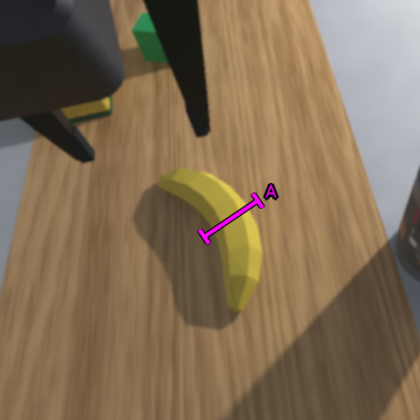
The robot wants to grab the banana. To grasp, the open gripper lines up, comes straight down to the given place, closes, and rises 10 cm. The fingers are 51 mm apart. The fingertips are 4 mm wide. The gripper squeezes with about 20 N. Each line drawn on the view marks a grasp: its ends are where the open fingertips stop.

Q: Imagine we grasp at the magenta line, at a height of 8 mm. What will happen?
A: It's held firmly, and lifts cleanly.
